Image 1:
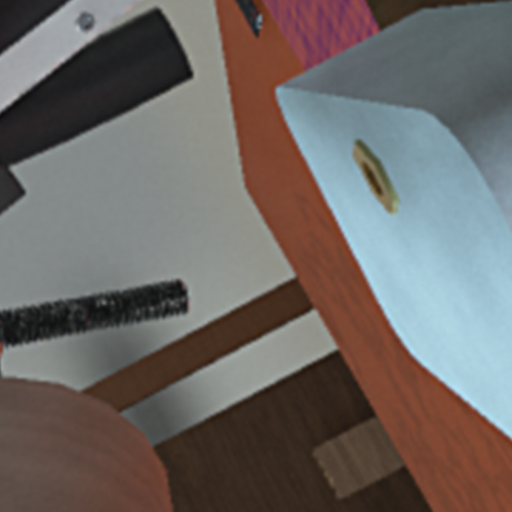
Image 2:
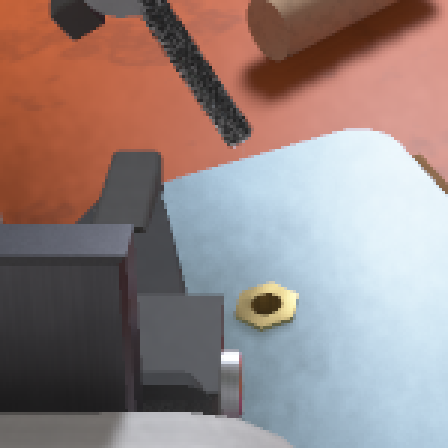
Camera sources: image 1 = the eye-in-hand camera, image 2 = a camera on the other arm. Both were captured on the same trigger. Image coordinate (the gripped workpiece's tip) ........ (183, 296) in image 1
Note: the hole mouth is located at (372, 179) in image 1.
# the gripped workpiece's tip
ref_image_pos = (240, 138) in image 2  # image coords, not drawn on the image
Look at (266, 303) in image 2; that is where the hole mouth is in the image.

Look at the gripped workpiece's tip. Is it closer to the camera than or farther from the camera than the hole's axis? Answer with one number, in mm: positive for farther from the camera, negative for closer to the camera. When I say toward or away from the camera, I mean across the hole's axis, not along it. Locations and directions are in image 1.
-6.3
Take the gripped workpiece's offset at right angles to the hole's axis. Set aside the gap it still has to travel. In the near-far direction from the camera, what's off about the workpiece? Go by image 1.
It's too near the camera.
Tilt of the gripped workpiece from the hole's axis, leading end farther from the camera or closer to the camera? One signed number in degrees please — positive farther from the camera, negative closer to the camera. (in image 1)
21
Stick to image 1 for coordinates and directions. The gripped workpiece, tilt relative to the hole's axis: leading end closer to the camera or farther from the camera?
farther
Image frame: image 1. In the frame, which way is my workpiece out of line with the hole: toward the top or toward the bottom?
bottom
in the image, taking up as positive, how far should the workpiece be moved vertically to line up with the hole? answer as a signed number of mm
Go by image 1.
+2.3 mm
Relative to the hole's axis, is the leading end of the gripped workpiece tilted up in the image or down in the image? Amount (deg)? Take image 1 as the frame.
17 deg down
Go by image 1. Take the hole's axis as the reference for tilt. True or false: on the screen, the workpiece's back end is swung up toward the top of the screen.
True
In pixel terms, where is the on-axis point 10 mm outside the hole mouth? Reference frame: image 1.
(318, 208)
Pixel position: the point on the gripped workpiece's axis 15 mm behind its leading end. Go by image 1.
(93, 312)
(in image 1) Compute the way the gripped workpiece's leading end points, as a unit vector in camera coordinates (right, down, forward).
[0.95, -0.14, 0.29]
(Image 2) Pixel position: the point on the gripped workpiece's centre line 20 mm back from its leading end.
(183, 51)
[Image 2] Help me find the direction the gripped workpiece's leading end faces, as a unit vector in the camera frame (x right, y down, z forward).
[0.52, 0.75, 0.42]
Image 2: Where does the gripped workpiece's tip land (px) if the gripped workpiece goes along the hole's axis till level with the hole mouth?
(258, 283)
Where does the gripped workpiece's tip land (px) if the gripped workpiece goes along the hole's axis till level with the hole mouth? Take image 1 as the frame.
(386, 188)
